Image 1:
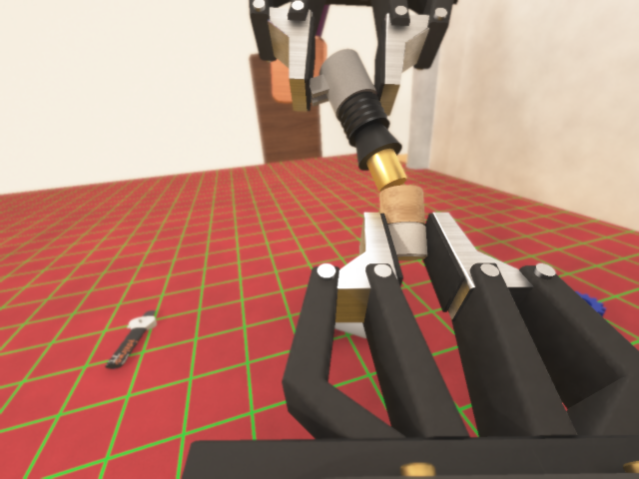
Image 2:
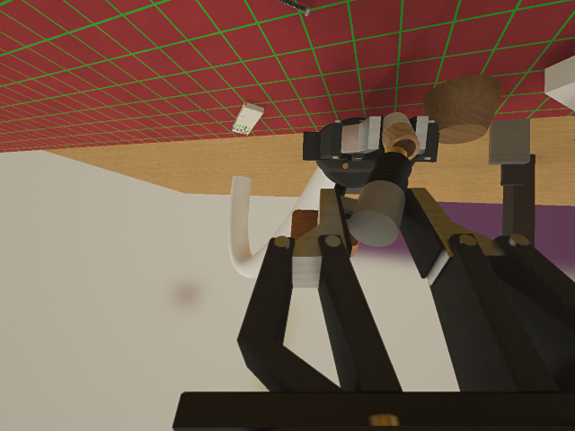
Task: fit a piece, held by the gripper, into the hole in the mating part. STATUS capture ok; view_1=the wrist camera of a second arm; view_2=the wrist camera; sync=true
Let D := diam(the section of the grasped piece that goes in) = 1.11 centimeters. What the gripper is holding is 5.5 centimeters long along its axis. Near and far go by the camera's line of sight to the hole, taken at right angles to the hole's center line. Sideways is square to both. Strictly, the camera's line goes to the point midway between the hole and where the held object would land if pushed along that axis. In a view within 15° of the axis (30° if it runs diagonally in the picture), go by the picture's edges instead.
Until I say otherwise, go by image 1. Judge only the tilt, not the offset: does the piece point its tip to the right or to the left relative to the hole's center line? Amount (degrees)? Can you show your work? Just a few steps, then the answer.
Tip at [393, 185]
50 mm back along its center line: [343, 78]
If it were straight, that would be at [386, 67]
The difference has a component of 43.5 px to the left
At about 2.54 px/mm, that's 43.5 / 2.54 = 17.1 mm
Its tail end leans asin(17.1 / 50) = 20° that way, so its tip points to the right
Answer: 20° right
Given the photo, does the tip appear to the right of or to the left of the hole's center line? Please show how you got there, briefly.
Tip at [393, 185], hole at [400, 192]
Gap along the axis ≈ 2.0 mm
Pushed straight in, it lands at [393, 190]
Its miss has a component of 7.2 px to the left
Scale that way ≈ 2.77 px/mm
Offset = 7.2 / 2.77 = 2.6 mm
Answer: left
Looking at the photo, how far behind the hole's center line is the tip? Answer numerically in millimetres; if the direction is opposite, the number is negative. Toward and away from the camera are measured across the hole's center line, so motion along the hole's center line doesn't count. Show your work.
Image 1: tip at [393, 185], hole at [400, 192]
Image 2: tip at [395, 156], hole at [402, 149]
Let g be the gap along the axis, d the offset away from image 1's camera, and s the offset to the right in image 1
s ≈ -2.6 mm
In image 1 it looks 3.0 mm out along the axis: 0.94 g - 0.33 d = 3.0
In image 2 it looks -4.2 mm across the axis (right is positive): 0.75 d + 0.66 s = -4.2
Solving: g = 2.0 mm, d = -3.3 mm
Answer: -3.3
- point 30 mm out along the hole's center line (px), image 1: [396, 121]
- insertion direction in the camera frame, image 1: [0.01, 0.98, -0.18]
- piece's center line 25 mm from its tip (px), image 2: [386, 184]
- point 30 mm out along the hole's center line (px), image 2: [418, 188]
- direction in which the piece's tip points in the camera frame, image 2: [0.42, -0.65, 0.63]
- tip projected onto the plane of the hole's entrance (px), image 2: [394, 153]
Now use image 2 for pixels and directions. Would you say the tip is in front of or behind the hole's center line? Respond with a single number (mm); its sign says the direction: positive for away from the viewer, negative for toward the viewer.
+0.3
